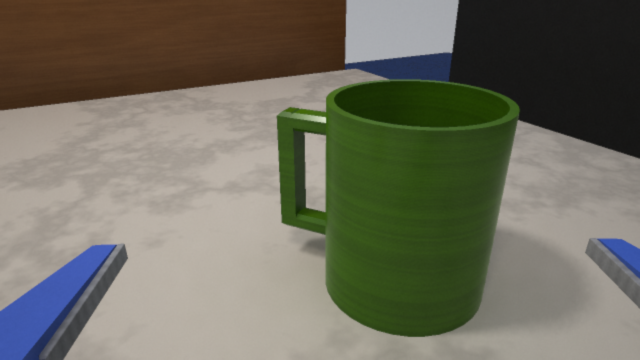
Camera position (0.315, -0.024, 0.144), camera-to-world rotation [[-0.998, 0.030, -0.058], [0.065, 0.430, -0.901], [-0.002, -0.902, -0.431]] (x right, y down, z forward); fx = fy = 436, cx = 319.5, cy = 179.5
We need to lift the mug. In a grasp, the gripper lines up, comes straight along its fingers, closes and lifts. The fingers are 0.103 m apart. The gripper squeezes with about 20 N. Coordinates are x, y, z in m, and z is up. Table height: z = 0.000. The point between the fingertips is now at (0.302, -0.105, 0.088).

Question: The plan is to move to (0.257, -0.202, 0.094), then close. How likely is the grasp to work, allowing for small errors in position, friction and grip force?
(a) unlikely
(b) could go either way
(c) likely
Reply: b
